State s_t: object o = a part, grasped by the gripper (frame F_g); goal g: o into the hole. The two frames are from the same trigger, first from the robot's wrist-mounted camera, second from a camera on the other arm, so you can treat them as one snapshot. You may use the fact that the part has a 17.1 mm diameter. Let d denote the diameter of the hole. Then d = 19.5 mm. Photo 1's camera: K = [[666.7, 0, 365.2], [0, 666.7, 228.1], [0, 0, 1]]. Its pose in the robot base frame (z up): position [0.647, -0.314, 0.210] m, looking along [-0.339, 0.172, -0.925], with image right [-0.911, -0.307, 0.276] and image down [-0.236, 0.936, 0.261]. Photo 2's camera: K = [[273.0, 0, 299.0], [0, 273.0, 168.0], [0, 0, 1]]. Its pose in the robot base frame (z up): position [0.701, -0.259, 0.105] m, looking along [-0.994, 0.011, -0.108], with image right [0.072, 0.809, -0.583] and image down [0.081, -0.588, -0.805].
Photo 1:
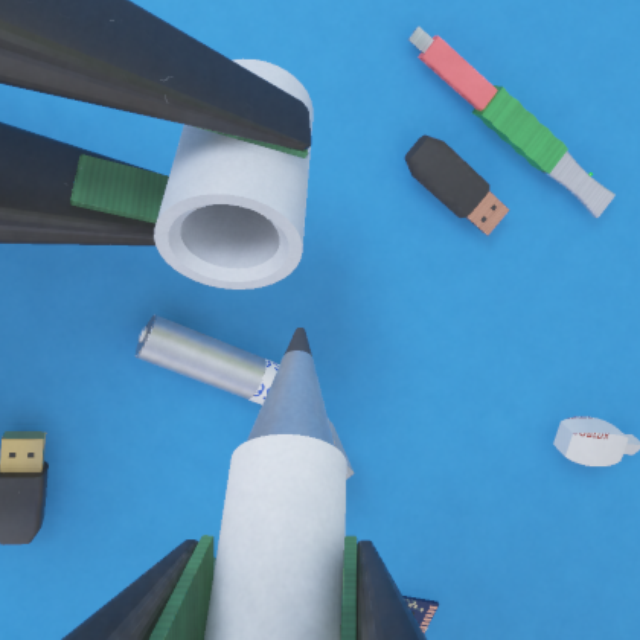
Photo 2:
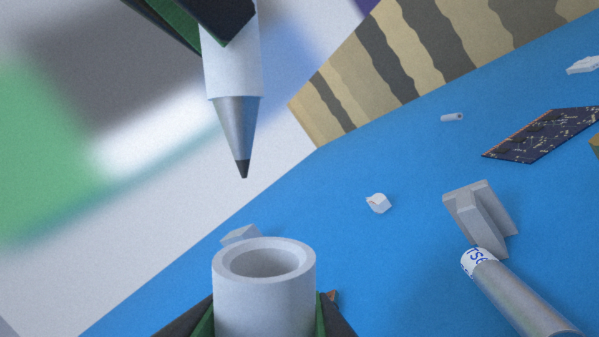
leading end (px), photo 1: (300, 330)
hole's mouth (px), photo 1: (229, 245)
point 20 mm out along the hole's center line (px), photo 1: (213, 331)
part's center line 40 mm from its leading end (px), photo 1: (279, 573)
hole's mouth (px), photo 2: (265, 255)
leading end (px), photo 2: (244, 177)
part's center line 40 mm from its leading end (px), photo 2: (231, 45)
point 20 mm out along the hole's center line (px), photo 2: (263, 186)
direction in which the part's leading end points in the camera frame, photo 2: [0.07, 0.98, 0.16]
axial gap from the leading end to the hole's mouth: 20 mm
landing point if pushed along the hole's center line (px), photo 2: (246, 238)
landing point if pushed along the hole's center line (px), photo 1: (306, 243)
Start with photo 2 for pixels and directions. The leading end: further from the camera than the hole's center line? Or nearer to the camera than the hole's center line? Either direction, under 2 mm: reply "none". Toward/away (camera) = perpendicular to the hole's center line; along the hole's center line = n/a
further
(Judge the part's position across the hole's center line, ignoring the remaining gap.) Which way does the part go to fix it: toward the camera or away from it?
Toward the camera, 14 mm.
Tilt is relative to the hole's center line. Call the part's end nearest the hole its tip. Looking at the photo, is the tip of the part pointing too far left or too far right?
It's pointing too far right.
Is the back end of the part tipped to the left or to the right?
left
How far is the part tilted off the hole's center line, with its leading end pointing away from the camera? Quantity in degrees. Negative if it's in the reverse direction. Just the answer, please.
1
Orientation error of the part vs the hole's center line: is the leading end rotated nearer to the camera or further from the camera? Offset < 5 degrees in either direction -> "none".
none
